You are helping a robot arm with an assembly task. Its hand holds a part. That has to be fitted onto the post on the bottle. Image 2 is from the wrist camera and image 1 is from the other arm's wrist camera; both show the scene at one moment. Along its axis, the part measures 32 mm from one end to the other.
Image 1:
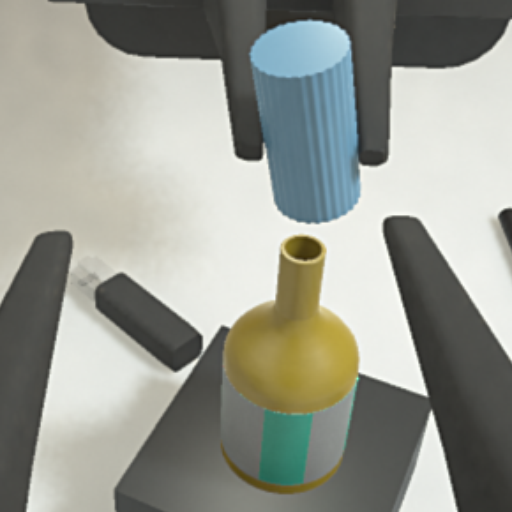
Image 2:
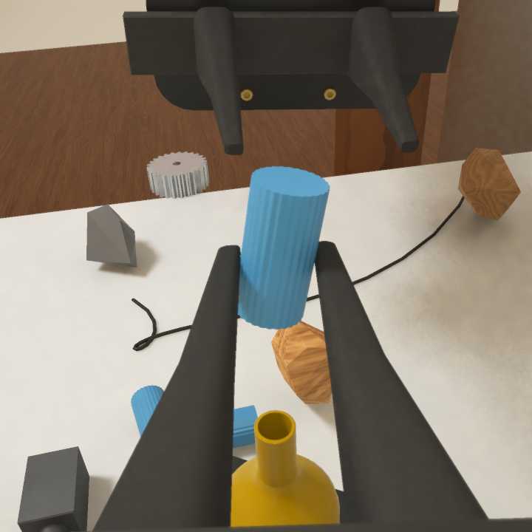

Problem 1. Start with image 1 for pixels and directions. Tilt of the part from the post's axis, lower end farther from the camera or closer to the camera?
Farther

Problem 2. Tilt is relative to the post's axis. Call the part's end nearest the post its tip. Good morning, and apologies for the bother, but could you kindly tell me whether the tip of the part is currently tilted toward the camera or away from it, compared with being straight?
Away

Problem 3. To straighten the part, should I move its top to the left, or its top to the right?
Top to the right

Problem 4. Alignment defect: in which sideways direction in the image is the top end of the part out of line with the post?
Left

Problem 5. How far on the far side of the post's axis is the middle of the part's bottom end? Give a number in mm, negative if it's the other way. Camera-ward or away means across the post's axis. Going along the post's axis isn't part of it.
-14

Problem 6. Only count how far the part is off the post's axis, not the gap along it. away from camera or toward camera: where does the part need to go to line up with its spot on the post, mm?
away from camera, 14 mm

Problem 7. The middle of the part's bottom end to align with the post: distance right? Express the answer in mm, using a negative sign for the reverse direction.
-1
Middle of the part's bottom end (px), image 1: (317, 193)
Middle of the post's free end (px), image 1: (303, 248)
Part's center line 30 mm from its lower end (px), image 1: (300, 58)
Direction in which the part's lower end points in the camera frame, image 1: [0.18, 0.69, 0.70]
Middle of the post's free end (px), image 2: (274, 425)
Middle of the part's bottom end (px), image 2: (269, 308)
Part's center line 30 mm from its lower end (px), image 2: (289, 189)
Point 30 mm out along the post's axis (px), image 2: (269, 330)
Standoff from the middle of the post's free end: 25 mm
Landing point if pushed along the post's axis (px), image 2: (273, 383)
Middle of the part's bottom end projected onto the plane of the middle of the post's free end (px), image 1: (305, 291)

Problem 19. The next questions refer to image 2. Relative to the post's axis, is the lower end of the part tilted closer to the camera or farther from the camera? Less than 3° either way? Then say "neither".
Closer
